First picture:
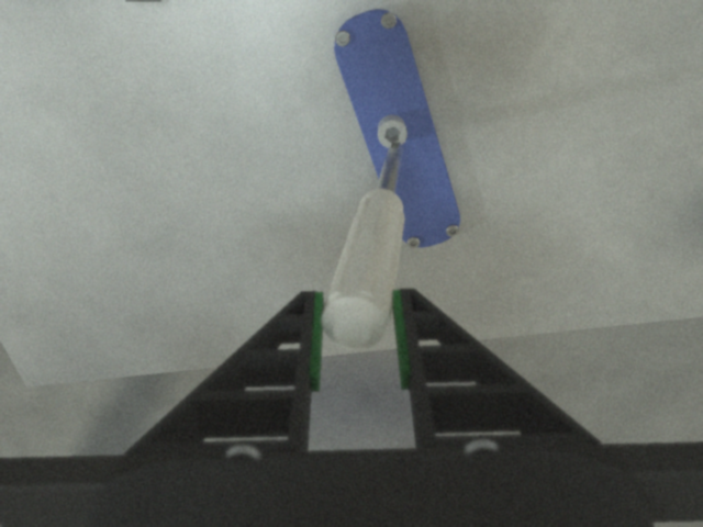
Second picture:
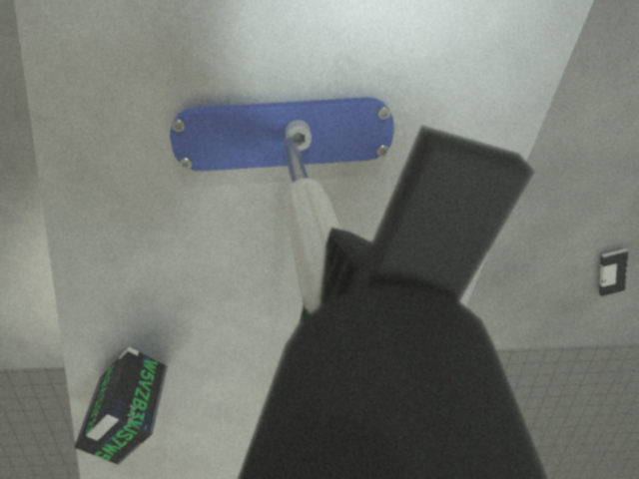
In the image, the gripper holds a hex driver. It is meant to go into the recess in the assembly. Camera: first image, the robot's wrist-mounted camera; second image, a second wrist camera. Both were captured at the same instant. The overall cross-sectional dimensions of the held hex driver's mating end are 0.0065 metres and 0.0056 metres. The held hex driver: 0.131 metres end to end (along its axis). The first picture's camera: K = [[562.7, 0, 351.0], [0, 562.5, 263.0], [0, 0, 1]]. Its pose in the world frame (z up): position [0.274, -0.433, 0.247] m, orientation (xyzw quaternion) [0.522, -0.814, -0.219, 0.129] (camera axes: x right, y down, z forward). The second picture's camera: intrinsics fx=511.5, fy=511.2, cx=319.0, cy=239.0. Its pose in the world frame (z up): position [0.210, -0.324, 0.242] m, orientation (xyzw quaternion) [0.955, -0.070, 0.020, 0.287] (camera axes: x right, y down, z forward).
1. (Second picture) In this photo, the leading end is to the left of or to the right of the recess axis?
Left

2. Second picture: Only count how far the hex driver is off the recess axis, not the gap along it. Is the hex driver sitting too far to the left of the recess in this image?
Yes

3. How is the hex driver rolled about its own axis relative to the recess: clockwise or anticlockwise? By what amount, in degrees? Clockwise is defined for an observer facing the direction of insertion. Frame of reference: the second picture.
Clockwise, 18°

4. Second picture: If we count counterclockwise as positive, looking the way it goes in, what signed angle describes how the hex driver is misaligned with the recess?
-18°

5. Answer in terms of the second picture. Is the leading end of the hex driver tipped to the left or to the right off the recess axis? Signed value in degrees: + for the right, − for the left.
-4

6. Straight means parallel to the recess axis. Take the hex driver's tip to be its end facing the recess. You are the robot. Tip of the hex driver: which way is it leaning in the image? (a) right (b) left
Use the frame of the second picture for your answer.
b

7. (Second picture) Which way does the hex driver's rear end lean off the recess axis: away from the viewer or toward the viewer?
Toward

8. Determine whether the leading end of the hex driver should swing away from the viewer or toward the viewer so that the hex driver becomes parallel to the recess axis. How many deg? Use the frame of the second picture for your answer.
Toward, 6°
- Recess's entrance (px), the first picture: [392, 134]
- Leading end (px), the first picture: [396, 148]
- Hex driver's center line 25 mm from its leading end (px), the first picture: [391, 167]
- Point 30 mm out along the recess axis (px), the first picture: [396, 158]
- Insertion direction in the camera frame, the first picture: [0.02, -0.49, 0.87]
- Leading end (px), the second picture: [289, 143]
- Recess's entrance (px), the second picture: [298, 139]
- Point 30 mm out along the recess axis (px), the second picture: [301, 166]
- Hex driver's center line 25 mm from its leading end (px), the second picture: [294, 160]
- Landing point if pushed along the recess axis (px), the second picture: [289, 139]
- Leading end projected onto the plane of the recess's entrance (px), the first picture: [395, 144]
